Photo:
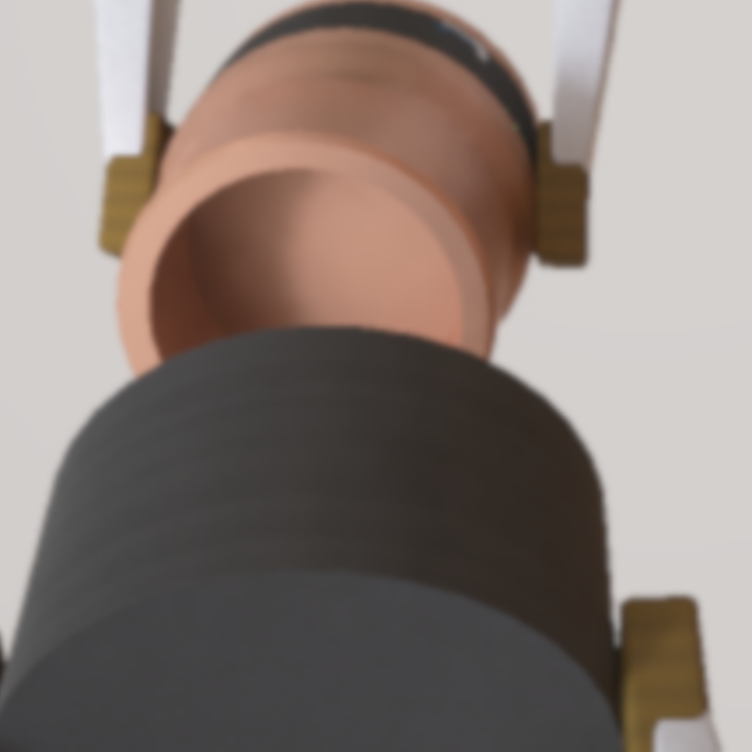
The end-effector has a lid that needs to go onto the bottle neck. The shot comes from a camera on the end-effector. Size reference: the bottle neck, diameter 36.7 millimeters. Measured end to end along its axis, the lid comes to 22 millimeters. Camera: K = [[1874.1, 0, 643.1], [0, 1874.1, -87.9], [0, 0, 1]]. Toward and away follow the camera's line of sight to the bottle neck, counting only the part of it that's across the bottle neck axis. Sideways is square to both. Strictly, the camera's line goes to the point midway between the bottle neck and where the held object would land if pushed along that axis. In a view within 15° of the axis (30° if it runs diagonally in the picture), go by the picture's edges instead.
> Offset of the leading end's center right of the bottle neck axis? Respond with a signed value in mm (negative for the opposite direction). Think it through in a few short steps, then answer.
Leading end at [332, 528], bottle neck at [304, 315]
Gap along the axis ≈ 36.2 mm
Pushed straight on, it lands at [398, 320]
Its miss has a component of 89.1 px right
Scale that way ≈ 10.49 px/mm
Offset = 89.1 / 10.49 = 8.5 mm
So: 8.5
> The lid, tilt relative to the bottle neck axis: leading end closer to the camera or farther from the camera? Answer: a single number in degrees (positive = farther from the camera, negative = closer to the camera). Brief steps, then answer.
Leading end at [332, 528]
10 mm back along its center line: [322, 637]
If it were straight, that would be at [308, 604]
The difference has a component of 30.6 px farther from the camera
At about 12.31 px/mm, that's 30.6 / 12.31 = 2.5 mm
Its back end leans asin(2.5 / 10) = 14° that way, so its leading end points closer to the camera
So: -14
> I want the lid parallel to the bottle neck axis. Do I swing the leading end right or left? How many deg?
11 degrees right
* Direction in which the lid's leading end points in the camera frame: [-0.07, -0.51, 0.86]
